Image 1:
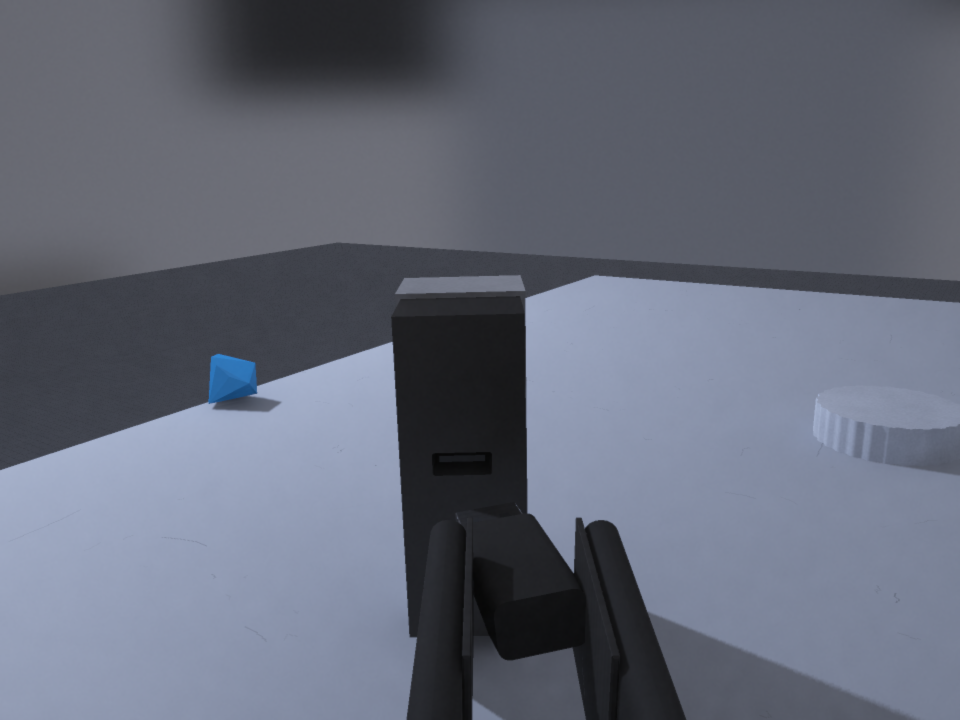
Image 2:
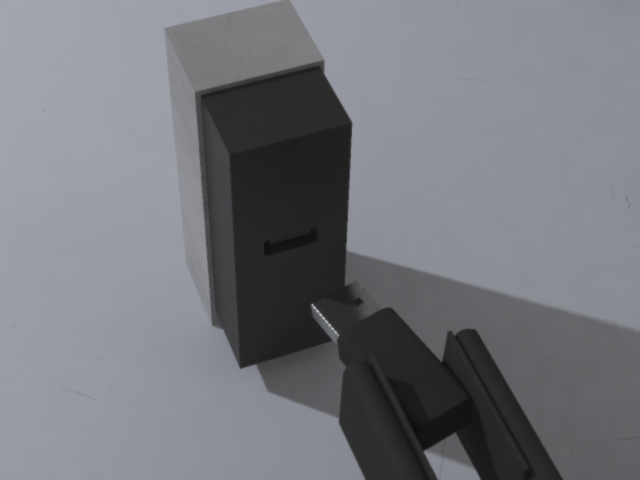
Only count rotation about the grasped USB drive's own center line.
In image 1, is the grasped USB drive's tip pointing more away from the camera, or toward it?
Away
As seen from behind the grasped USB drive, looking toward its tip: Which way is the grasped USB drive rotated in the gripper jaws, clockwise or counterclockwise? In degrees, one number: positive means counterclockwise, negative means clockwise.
7
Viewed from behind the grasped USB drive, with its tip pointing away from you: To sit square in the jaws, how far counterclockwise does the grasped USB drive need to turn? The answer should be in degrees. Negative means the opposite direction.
-7
